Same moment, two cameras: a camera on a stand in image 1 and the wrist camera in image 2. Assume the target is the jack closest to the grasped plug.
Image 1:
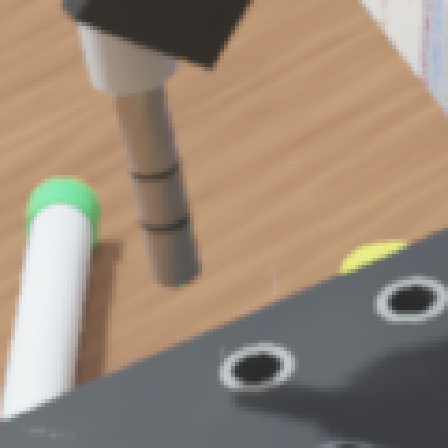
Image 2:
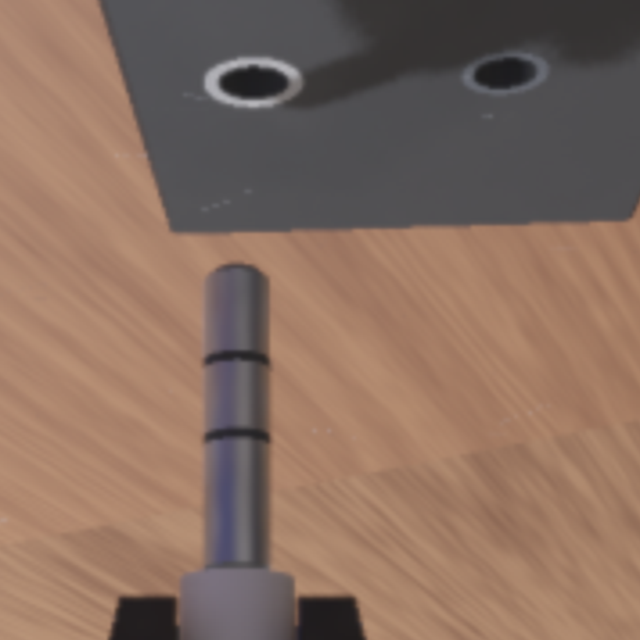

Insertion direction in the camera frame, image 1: [0.16, 0.76, 0.63]
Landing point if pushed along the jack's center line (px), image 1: (201, 381)
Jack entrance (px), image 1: (257, 368)
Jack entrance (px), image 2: (253, 82)
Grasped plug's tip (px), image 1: (178, 278)

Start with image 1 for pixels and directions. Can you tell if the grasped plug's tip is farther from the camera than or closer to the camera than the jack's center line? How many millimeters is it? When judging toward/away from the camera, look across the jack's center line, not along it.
0 mm
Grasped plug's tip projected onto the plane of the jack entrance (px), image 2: (236, 117)
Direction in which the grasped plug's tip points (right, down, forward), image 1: [0.15, 0.76, 0.63]
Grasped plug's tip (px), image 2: (236, 271)
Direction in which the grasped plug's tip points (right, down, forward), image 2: [0.00, -0.97, 0.22]
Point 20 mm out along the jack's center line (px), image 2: (254, 283)
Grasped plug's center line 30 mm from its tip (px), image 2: (237, 577)
